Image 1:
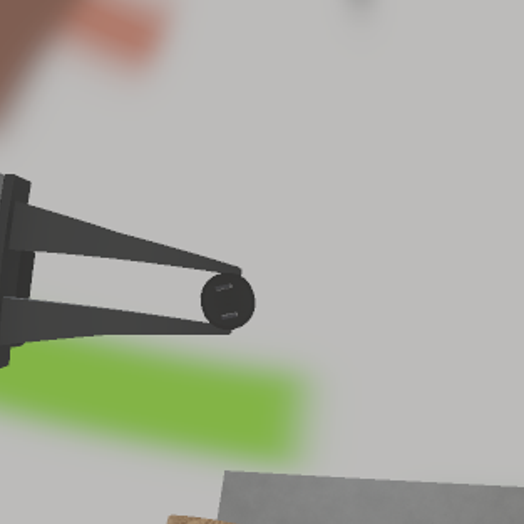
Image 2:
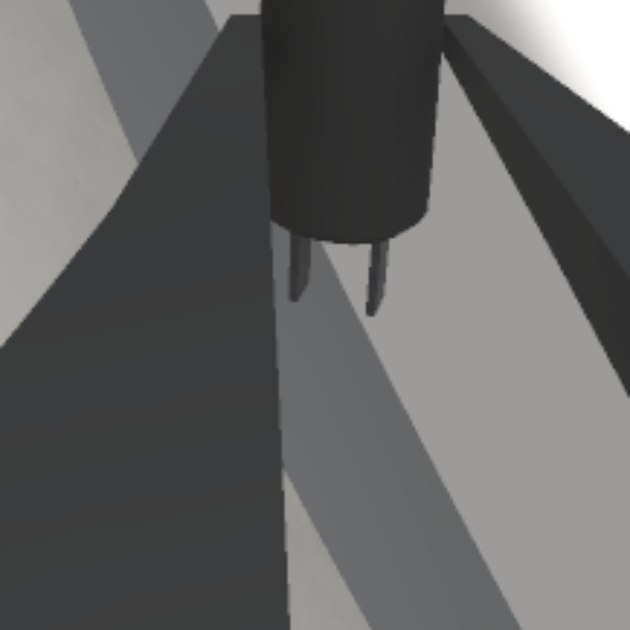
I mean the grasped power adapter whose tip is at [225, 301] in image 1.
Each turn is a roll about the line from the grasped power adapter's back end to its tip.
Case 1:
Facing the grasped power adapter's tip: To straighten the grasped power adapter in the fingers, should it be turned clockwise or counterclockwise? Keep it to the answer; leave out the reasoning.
Clockwise
